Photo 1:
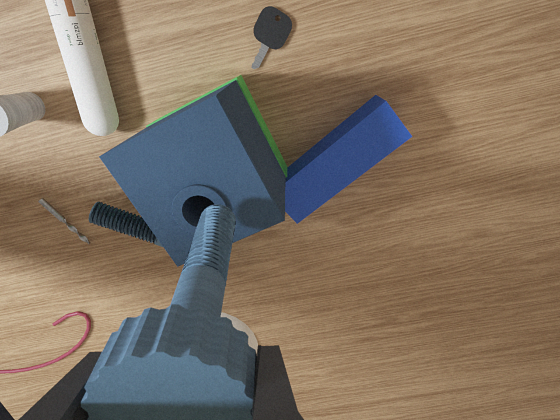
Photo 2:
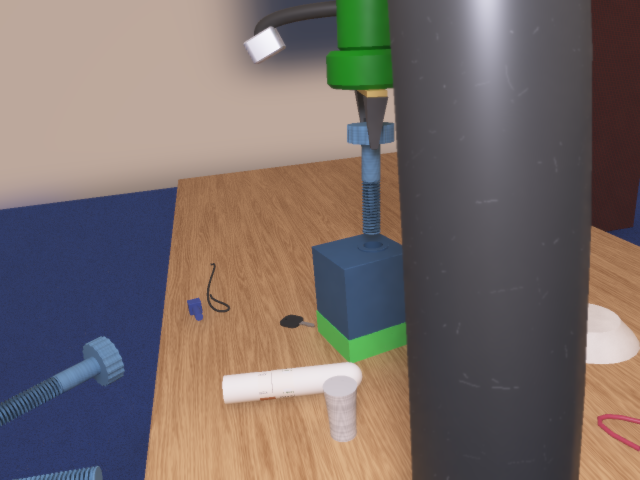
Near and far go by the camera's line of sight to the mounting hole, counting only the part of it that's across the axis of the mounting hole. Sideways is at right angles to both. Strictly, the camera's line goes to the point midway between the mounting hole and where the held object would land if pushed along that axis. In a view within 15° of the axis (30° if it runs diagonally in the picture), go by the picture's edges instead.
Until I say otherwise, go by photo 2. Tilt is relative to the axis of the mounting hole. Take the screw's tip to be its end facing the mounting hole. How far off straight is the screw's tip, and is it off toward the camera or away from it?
2.9°, toward the camera
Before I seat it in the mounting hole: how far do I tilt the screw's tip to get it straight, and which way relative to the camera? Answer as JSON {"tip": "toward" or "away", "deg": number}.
{"tip": "away", "deg": 2.9}
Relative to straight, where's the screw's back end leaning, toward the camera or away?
It's leaning away from the camera.
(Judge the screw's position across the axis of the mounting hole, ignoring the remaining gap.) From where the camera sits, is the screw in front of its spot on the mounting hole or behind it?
behind
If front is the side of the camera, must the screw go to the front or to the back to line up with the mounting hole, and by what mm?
To the front, 12.6 mm.
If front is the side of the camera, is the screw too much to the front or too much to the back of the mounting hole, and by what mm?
Too much to the back, 12.6 mm.
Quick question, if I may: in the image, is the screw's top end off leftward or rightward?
It is off 2.1° rightward.
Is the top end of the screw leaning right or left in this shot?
Right.
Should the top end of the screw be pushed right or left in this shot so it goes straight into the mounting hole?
Left.
